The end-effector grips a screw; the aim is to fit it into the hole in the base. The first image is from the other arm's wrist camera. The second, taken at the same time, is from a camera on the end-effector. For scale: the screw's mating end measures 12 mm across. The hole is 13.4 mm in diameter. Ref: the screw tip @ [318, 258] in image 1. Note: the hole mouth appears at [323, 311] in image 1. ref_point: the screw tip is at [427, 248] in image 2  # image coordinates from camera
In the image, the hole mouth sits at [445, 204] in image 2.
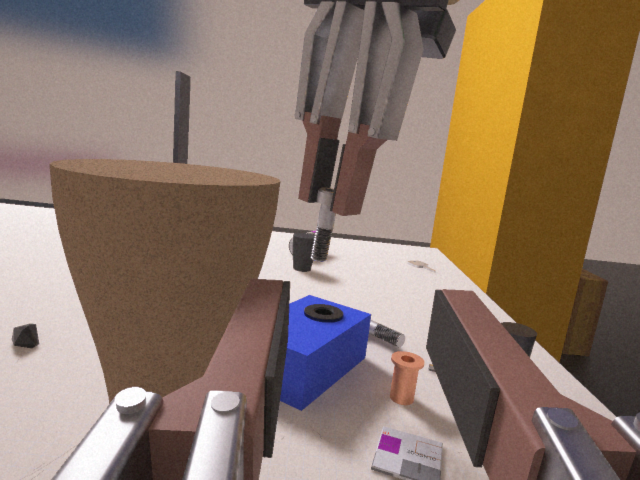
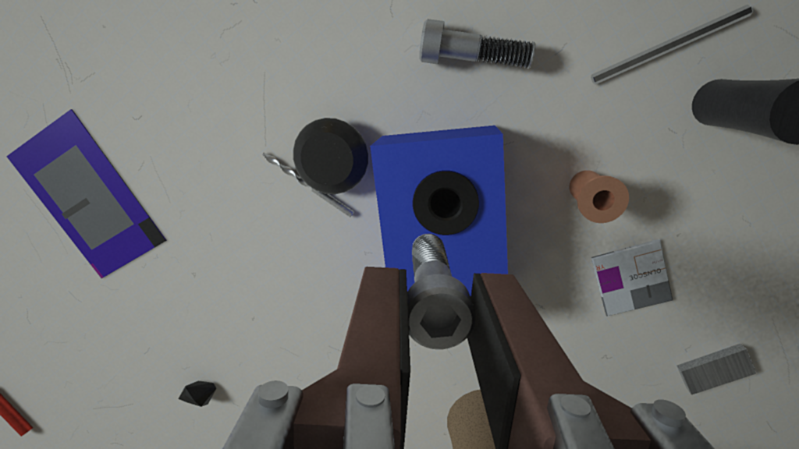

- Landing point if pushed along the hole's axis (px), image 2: [432, 216]
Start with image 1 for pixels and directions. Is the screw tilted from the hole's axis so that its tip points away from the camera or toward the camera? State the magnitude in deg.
Away, 5°
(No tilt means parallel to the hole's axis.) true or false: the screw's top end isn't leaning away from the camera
true
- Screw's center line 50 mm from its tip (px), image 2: [440, 320]
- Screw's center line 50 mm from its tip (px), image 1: [332, 191]
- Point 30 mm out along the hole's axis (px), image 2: [444, 225]
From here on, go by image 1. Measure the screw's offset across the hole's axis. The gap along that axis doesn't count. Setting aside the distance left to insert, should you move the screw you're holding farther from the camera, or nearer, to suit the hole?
Farther
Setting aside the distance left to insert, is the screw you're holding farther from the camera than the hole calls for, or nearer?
Nearer
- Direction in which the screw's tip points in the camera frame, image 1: [-0.18, 0.94, 0.29]
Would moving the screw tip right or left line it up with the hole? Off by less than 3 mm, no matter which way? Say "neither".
Right
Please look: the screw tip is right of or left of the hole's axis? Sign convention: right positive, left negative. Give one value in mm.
-8
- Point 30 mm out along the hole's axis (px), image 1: [328, 272]
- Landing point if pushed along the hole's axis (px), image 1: [313, 310]
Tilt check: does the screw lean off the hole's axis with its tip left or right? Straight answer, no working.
Left
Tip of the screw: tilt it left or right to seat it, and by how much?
Right by 5°
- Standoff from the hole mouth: 39 mm
